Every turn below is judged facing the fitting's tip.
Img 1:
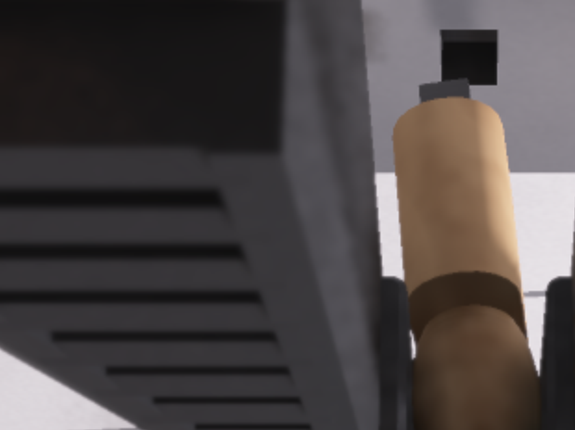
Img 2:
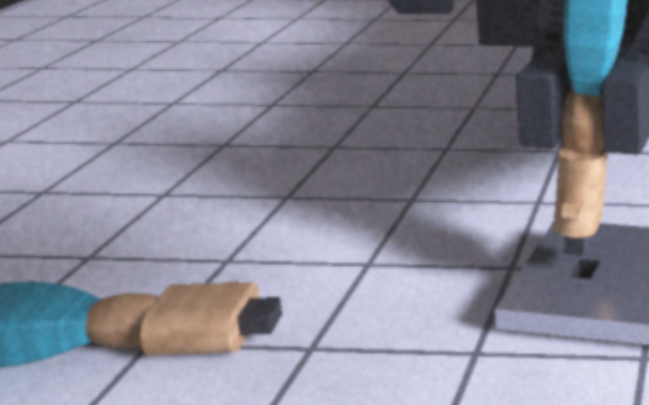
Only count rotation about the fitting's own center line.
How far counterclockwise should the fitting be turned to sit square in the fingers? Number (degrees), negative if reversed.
5.9

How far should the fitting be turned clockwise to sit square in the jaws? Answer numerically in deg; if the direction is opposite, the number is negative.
-5.9
